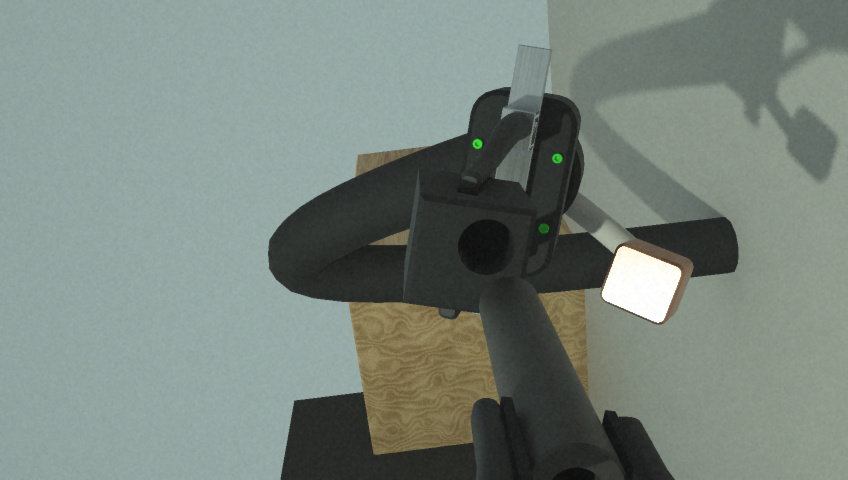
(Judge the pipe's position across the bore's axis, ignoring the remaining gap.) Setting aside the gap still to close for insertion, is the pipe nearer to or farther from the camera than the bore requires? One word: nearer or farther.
farther
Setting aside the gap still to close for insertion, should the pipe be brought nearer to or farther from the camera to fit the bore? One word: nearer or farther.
nearer
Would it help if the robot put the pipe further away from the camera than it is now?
No
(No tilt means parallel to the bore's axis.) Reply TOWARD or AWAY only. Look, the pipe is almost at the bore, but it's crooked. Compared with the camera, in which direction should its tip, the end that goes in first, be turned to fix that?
TOWARD
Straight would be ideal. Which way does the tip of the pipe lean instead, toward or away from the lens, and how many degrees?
Away from the lens, 3°
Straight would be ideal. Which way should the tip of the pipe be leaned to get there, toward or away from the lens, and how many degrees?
Toward the lens, 3°
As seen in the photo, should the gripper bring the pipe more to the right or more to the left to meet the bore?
It should bring it more to the left.
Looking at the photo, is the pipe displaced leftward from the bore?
No
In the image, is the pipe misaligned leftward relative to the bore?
No
